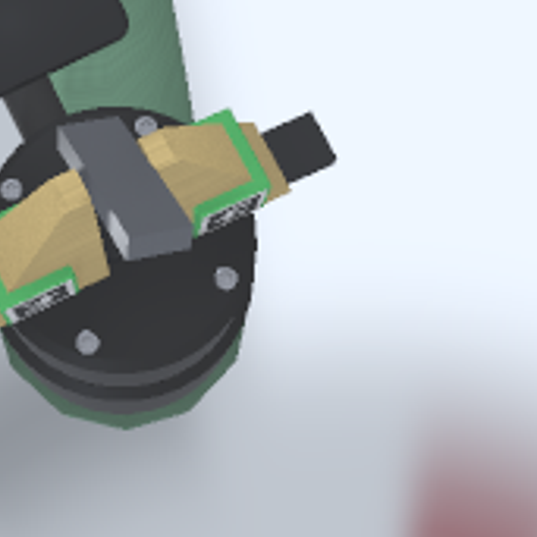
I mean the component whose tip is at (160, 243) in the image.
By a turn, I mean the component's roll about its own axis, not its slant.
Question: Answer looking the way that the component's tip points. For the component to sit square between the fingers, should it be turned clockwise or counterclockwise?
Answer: clockwise
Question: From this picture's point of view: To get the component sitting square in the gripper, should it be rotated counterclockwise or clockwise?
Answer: counterclockwise
